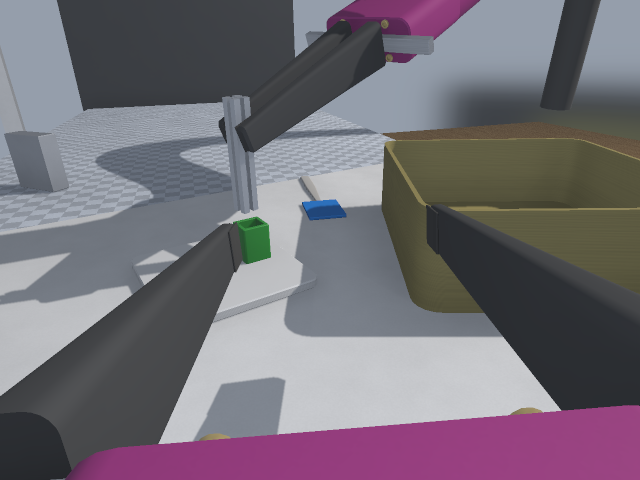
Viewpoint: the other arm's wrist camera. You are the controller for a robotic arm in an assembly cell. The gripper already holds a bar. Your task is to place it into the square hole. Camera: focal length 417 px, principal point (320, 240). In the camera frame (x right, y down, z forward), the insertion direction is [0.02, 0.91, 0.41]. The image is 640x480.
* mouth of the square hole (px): (250, 223)
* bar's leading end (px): (246, 209)
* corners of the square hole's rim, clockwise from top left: (237, 222), (255, 218), (263, 223), (245, 228)
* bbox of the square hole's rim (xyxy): [237, 218, 263, 228]
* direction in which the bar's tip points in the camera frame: [0.00, 0.88, 0.48]
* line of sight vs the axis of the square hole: 69°

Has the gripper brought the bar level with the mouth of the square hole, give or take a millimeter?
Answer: no
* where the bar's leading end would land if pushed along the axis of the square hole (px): (247, 223)

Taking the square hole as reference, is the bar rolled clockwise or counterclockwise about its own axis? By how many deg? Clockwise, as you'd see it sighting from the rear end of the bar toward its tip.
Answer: Can't tell exactly from this view: somewhere between 1° clockwise and 26° counterclockwise. I'd look again from closer, or from another side.

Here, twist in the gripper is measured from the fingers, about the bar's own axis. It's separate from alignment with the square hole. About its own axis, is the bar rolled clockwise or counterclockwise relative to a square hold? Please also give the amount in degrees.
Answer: Unclear from this view: somewhere between 19° clockwise and 9° counterclockwise. I'd look again from closer, or from another side.

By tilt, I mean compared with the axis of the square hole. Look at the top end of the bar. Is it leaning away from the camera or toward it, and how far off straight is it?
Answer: Toward the camera, 5 degrees

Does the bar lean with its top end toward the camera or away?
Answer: toward
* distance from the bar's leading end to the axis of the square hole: 2 mm
